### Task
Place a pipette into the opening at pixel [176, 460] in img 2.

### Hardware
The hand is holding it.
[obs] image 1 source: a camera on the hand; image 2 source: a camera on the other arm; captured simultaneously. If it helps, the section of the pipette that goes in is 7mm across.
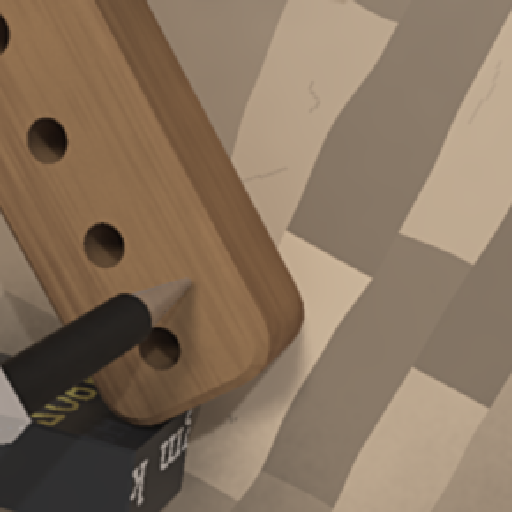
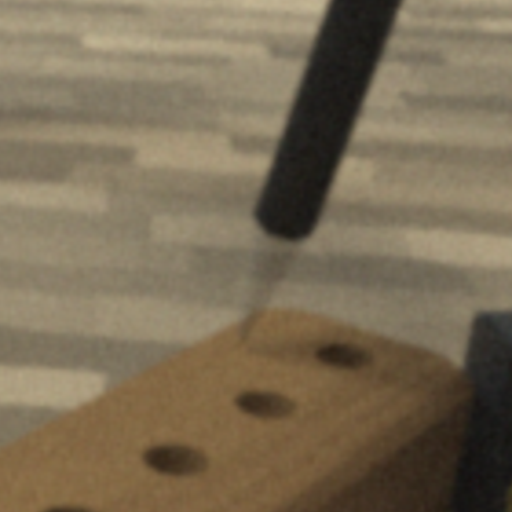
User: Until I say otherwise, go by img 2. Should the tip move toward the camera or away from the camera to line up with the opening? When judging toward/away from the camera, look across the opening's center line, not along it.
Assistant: Toward
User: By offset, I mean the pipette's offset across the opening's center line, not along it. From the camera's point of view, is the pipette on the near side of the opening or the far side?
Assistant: The far side.
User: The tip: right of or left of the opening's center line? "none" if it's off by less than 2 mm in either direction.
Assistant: Right
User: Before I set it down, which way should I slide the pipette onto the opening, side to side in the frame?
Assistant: Left
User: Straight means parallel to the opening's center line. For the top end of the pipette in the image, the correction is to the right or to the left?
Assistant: left
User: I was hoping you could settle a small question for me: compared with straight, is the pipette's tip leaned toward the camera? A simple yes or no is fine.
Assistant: No
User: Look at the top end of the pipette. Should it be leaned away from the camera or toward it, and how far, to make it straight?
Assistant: Away from the camera, 5 degrees
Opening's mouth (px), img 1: (47, 140)
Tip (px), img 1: (188, 281)
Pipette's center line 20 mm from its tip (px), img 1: (122, 322)
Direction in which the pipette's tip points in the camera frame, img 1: [0.58, -0.41, 0.70]
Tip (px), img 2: (241, 337)
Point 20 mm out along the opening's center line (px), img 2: (193, 307)
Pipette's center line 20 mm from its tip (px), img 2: (288, 209)
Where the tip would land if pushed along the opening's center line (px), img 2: (240, 348)
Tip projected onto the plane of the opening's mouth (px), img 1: (191, 279)
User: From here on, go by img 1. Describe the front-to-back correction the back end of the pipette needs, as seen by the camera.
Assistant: Leaning toward the camera
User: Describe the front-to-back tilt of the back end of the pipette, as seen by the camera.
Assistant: Leaning away from the camera
